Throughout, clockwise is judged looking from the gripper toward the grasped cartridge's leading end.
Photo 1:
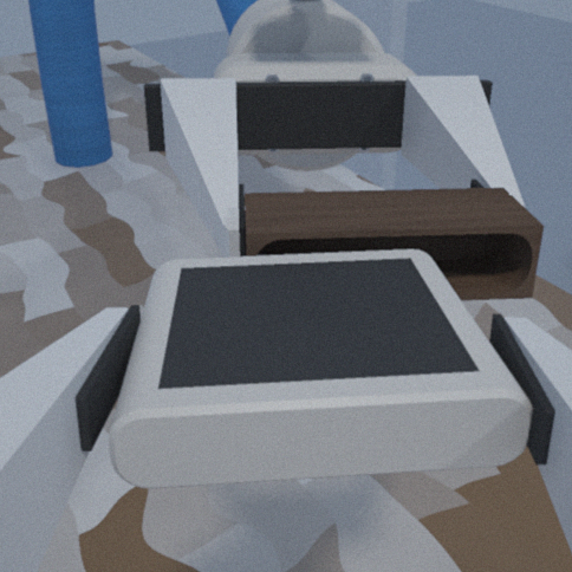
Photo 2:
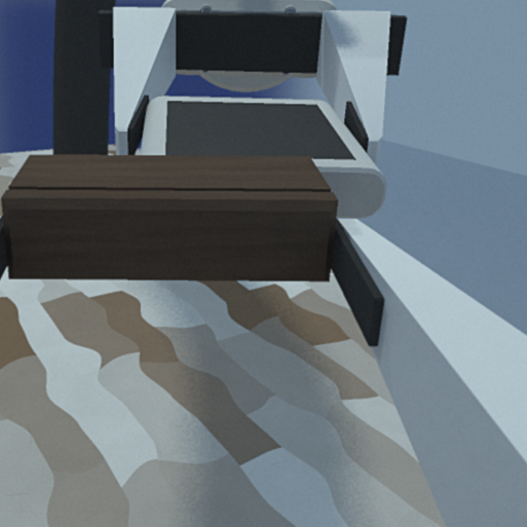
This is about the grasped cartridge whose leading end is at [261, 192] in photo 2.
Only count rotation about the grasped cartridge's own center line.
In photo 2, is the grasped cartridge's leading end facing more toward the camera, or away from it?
Toward
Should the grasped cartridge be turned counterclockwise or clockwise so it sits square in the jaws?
Clockwise
